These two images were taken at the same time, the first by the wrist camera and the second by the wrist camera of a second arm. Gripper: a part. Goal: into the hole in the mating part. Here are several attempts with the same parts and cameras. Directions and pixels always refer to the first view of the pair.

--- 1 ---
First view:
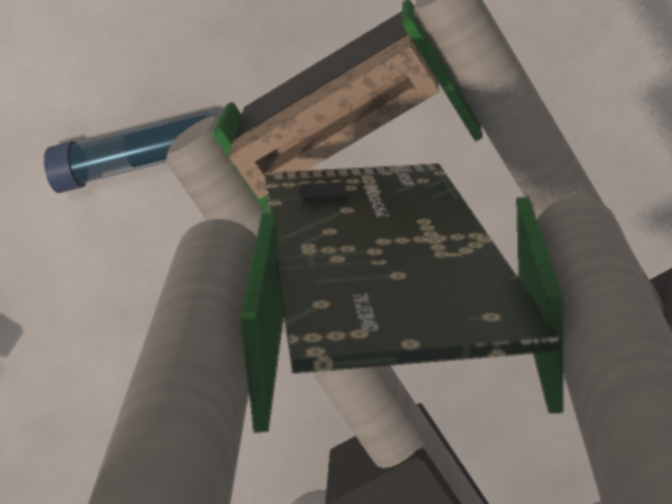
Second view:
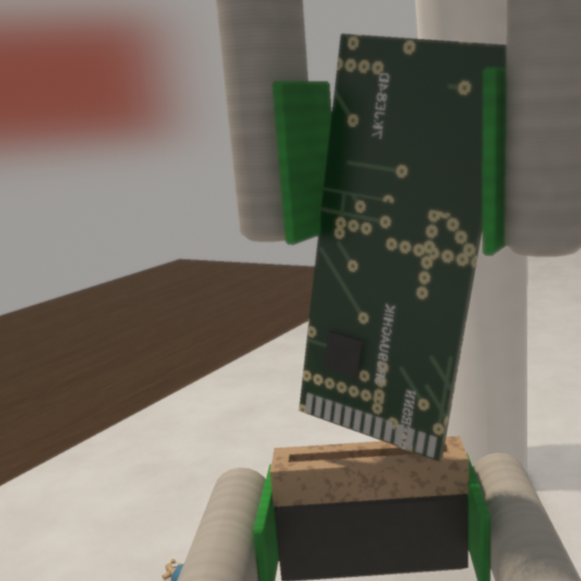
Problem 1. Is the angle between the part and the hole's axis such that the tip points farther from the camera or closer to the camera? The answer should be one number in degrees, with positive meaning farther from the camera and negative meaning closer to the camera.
+7

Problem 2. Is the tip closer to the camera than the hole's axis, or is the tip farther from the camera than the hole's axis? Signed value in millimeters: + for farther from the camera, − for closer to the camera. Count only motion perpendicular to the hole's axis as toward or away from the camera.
+5

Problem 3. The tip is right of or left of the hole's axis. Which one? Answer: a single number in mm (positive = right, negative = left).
+3

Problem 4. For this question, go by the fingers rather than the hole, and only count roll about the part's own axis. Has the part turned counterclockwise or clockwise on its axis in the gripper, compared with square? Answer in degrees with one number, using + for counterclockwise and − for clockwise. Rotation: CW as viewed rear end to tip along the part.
-3
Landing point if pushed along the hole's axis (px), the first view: [353, 154]

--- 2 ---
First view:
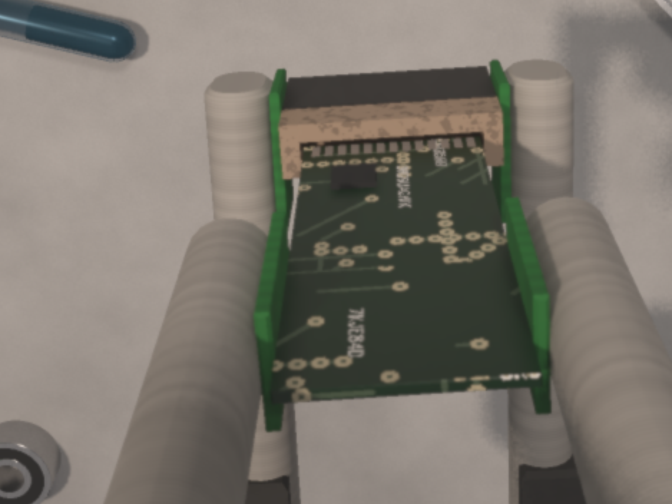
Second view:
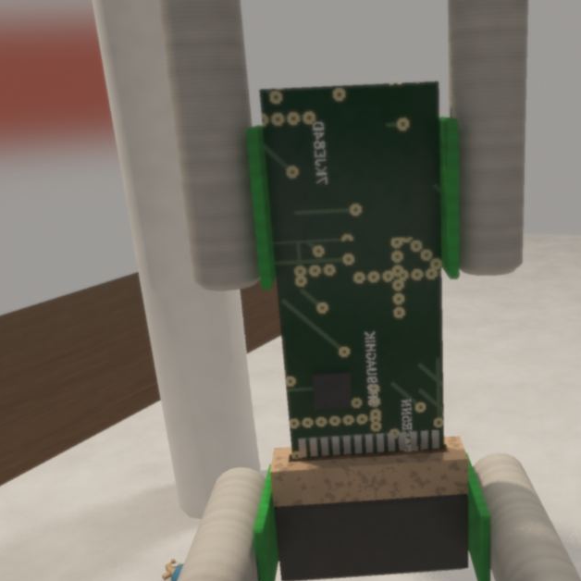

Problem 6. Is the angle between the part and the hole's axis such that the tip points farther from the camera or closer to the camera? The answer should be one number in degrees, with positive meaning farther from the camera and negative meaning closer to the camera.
0

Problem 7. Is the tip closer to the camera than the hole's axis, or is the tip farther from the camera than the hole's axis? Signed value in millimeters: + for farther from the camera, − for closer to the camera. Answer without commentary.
0

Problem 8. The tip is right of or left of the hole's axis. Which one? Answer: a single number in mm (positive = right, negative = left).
0

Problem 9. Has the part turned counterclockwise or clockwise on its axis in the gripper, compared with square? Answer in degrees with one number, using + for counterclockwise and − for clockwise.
0
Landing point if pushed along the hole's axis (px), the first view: [392, 145]

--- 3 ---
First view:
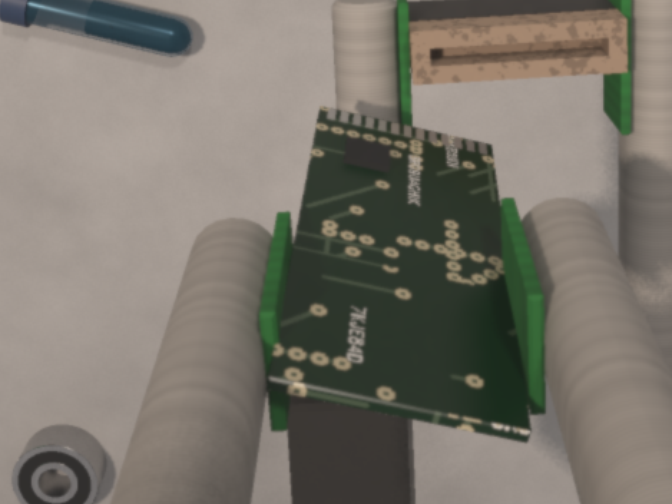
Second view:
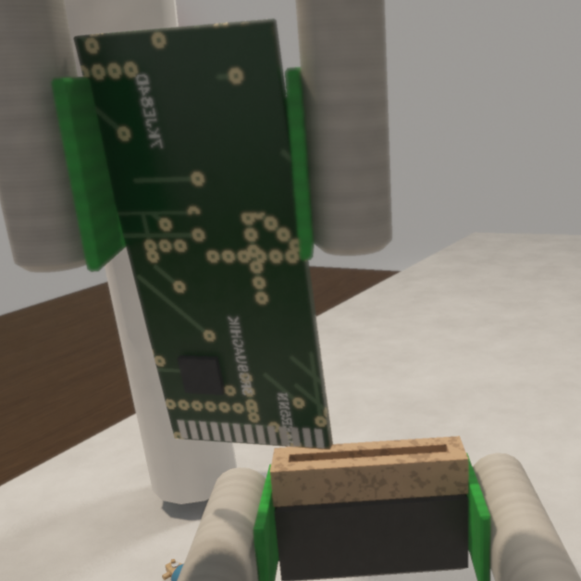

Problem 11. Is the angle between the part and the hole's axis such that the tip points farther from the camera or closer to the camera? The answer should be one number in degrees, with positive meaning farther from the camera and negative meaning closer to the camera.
-7

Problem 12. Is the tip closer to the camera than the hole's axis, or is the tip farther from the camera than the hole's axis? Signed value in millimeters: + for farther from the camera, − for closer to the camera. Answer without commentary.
+4

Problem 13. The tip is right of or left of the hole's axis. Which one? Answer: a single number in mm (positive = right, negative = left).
-21

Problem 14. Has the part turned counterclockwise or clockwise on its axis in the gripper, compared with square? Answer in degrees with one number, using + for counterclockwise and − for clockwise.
-17
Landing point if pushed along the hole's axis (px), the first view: [403, 112]

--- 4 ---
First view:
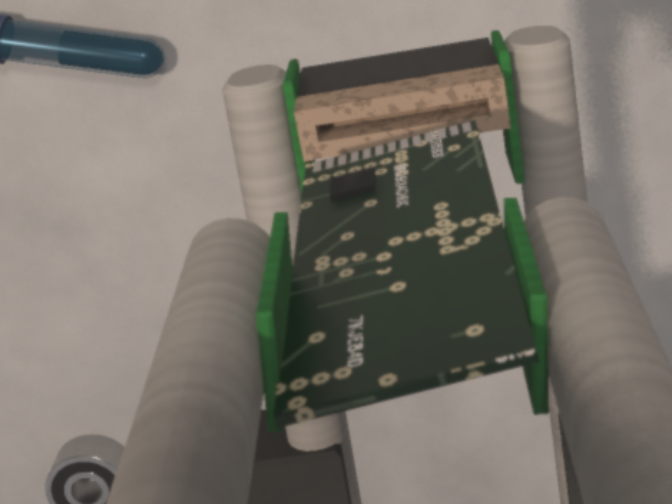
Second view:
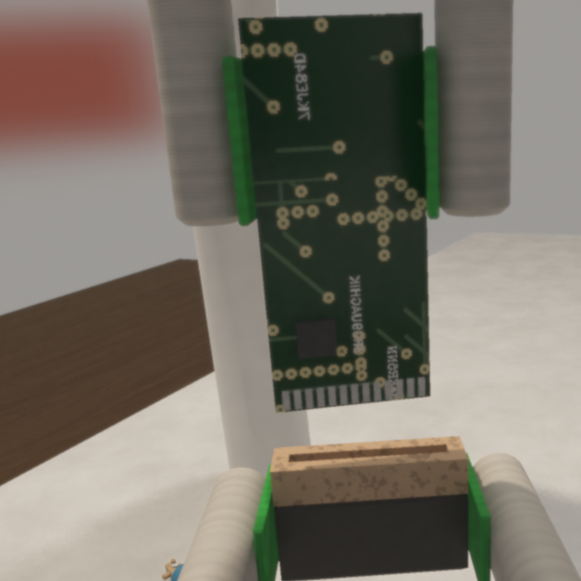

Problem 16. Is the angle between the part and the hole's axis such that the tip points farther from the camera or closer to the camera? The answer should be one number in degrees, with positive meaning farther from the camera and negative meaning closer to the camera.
0

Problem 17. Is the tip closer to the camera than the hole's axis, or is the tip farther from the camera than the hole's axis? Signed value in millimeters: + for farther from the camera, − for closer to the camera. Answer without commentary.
0

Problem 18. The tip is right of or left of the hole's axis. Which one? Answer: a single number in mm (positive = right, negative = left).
-2

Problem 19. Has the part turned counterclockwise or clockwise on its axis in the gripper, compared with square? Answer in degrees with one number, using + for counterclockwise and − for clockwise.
+12
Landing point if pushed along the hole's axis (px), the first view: [390, 122]

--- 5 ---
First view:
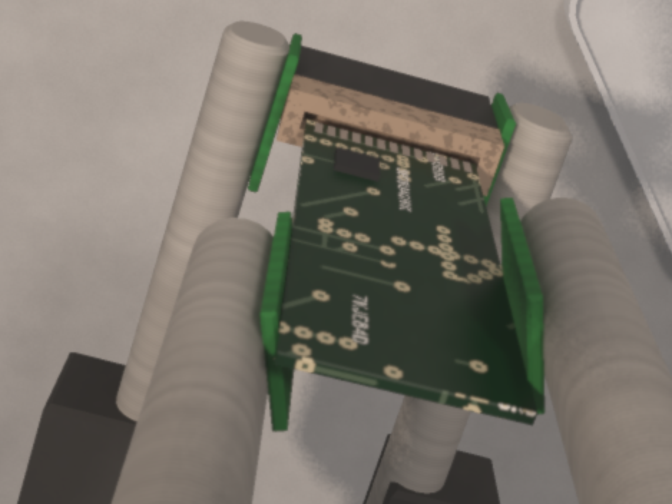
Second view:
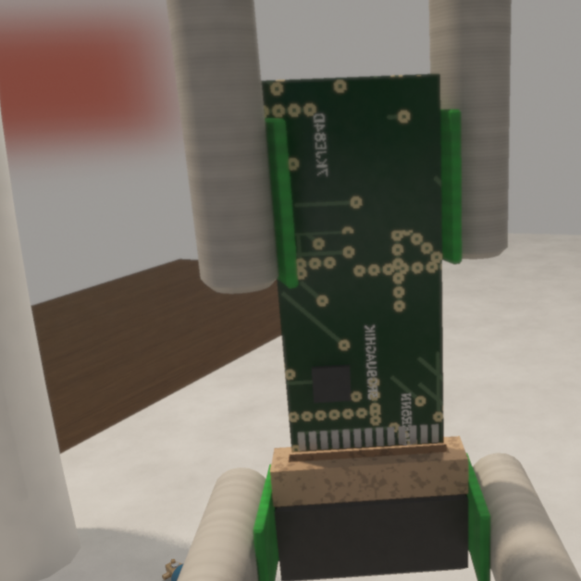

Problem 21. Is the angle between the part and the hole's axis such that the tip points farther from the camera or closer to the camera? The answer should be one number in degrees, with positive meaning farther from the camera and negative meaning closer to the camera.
0

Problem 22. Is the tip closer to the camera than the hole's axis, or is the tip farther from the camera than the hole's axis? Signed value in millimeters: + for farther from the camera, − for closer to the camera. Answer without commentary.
0

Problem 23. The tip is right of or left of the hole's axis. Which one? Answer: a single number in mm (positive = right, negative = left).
0

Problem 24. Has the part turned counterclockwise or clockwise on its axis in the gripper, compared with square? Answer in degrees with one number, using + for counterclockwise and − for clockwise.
-20
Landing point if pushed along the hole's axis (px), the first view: [390, 143]
